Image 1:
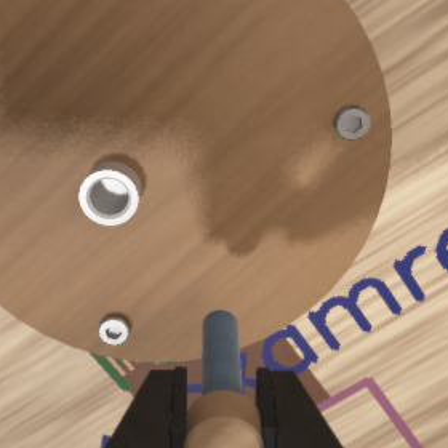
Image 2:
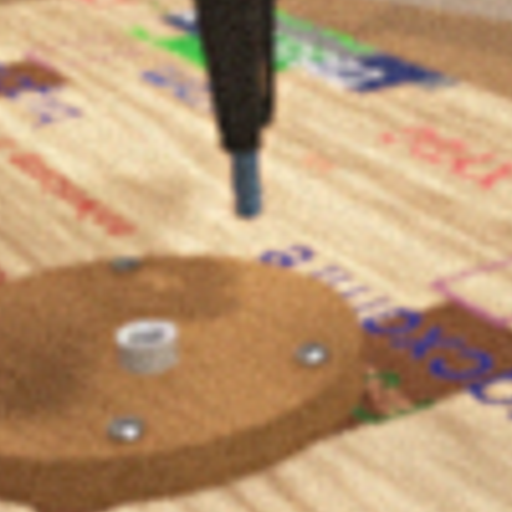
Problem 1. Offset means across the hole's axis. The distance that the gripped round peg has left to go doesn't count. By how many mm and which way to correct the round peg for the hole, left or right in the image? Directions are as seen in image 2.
21.3 mm left
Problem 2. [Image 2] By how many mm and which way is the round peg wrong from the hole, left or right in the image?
21.3 mm right
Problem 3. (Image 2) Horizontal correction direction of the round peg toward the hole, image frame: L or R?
L
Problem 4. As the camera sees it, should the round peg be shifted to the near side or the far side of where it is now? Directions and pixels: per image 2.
the near side
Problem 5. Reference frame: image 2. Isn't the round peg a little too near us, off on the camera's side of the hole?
No
